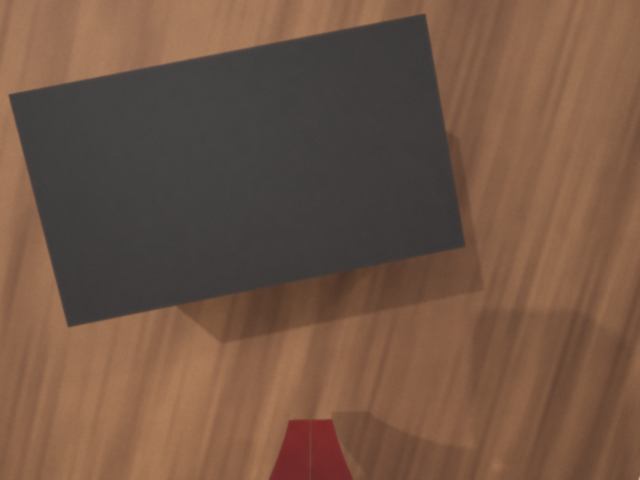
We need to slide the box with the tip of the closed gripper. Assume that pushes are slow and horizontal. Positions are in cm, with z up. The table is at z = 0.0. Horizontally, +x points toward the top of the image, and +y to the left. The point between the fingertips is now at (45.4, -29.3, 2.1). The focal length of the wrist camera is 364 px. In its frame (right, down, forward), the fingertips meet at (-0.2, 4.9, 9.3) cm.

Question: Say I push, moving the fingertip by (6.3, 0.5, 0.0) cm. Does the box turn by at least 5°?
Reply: Yes

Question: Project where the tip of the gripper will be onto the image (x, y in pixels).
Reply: (291, 182)
